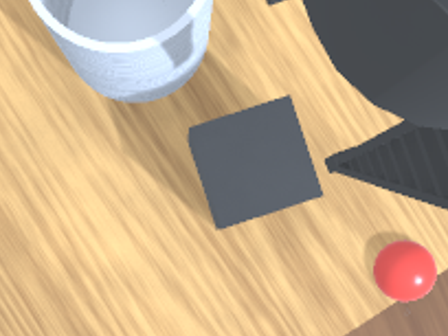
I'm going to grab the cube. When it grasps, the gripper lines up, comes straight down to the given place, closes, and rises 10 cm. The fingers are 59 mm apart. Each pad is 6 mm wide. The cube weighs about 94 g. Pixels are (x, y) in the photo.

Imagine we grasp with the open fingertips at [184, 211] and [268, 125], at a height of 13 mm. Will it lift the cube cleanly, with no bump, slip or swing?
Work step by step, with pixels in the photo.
Way in: a finger hits the cube at [279, 98].
Answer: No
